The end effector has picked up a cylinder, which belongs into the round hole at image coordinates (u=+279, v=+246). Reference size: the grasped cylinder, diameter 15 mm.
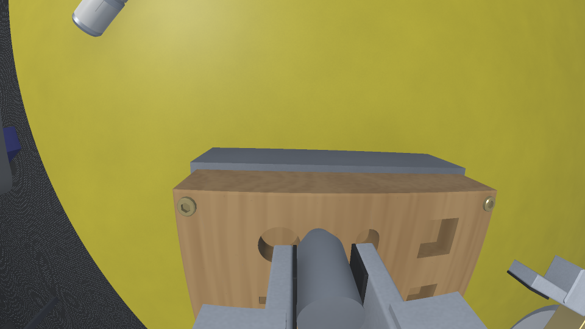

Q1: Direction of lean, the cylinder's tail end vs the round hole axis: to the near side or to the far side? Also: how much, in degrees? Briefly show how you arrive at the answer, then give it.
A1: If it were straight, the cylinder would be seen about 30° from end-on
It's seen about 29° from end-on
Its tail end leans 30 - 29 = 1° to the near side, so its tip points to the far side
Answer: near side, 1°
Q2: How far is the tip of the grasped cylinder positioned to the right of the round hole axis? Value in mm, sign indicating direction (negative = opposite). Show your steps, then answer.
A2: Tip at (317, 239), round hole at (279, 246)
Gap along the axis ≈ 2.6 mm
Pushed straight in, it lands at (316, 236)
Its miss has a component of 38.5 px right
Scale that way ≈ 2.85 px/mm
Offset = 38.5 / 2.85 = 13.5 mm
Answer: +13.5
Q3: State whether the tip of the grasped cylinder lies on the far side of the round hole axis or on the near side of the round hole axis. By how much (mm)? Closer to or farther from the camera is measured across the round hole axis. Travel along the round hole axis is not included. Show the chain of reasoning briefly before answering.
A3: Tip at (317, 239), round hole at (279, 246)
Gap along the axis ≈ 2.6 mm
Pushed straight in, it lands at (316, 236)
Its miss has a component of 4.5 px to the near side
Scale that way ≈ 2.44 px/mm
Offset = 4.5 / 2.44 = 1.8 mm
Answer: near side, 1.8 mm
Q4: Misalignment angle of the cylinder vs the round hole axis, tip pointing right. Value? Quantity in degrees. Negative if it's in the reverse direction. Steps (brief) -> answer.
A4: Tip at (317, 239)
30 mm back along its center line: (327, 296)
If it were straight, that would be at (334, 297)
The difference has a component of 6.6 px left
At about 4.12 px/mm, that's 6.6 / 4.12 = 1.6 mm
Its tail end leans asin(1.6 / 30) = 3° that way, so its tip points right
Answer: +3
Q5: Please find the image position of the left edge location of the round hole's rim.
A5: (258, 248)
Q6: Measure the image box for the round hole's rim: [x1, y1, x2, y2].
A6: [258, 227, 300, 263]
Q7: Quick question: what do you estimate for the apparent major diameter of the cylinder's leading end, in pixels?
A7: 26 px
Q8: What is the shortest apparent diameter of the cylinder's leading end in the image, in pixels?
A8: 23 px
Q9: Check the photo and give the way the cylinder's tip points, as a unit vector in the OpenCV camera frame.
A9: [0.01, -0.20, 0.98]
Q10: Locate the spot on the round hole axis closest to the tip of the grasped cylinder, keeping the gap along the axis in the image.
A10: (279, 249)
